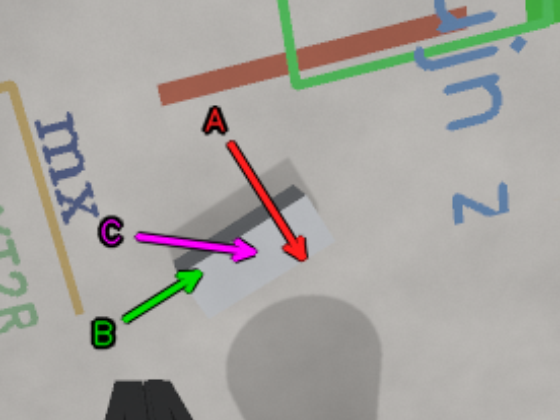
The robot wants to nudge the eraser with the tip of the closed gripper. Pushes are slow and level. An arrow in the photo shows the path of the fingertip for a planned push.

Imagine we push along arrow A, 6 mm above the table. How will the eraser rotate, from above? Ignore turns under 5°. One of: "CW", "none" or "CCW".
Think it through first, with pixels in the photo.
The push goes from [231, 144] to [302, 257].
In the photo, it goes mostly down.
The center of mass is at [251, 251].
The push's line passes right of the center of mass.
Pushing down, right of the center of mass, turns it clockwise.
Answer: CW
